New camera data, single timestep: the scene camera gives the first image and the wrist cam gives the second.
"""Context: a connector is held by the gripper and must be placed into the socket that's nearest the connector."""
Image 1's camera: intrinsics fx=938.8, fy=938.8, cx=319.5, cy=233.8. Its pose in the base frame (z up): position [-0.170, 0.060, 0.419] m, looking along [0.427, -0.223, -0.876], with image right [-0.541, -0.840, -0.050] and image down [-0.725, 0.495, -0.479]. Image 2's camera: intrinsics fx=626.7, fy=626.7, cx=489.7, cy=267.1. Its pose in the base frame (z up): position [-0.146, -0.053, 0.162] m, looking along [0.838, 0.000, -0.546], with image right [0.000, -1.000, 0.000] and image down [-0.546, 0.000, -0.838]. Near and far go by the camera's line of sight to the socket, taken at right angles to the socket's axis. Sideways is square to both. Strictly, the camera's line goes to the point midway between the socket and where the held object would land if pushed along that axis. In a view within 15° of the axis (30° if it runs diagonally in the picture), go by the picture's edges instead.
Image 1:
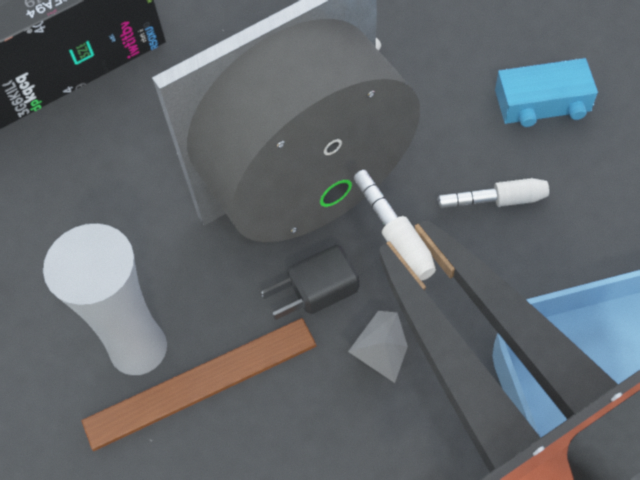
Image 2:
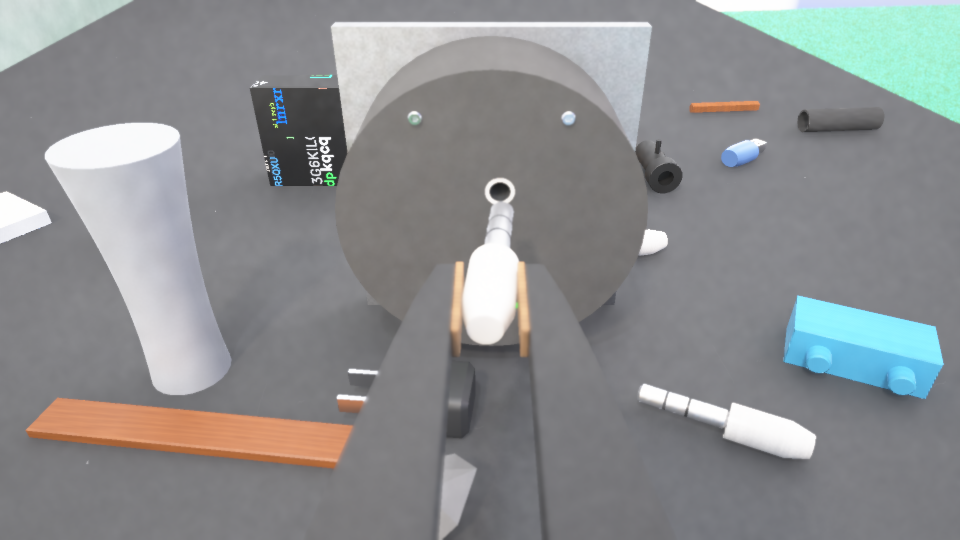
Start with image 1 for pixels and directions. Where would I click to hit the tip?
(359, 173)
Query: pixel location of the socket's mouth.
(332, 147)
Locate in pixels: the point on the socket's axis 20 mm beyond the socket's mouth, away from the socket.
(358, 178)
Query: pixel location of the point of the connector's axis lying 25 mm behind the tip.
(388, 217)
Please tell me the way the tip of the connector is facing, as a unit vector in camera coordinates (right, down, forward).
[-0.47, -0.75, 0.46]
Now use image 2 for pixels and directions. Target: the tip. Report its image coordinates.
(502, 210)
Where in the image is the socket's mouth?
(499, 191)
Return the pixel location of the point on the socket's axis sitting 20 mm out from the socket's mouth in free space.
(500, 222)
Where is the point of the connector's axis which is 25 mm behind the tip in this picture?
(495, 254)
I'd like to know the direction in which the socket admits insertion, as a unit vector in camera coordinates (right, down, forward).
[0.00, -0.55, 0.84]
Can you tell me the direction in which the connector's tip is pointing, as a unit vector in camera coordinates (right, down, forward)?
[0.08, -0.53, 0.85]
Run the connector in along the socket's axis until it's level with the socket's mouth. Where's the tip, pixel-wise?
(501, 179)
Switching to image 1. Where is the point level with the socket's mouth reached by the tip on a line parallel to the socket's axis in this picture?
(333, 141)
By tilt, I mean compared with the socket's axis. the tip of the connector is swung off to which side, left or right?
right
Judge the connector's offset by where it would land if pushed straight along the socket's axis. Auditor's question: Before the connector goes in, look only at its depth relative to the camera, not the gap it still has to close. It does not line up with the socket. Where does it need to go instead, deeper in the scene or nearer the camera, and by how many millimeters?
Deeper in the scene, 4 mm
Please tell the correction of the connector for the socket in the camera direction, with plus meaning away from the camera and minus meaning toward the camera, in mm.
+4 mm
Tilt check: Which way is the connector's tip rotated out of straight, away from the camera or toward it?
The tip is rotated 3° away from the camera.
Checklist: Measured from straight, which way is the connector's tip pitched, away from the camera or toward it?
The tip is pitched 3° away from the camera.
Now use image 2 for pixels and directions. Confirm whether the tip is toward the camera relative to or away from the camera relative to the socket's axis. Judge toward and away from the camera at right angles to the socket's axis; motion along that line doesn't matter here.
Toward
